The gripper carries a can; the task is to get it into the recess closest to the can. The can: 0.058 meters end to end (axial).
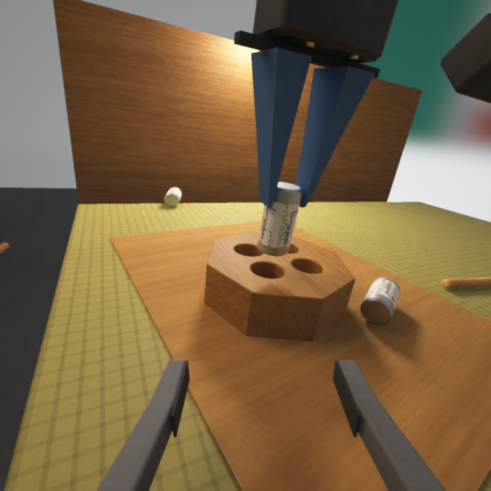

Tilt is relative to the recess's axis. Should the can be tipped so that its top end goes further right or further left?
left
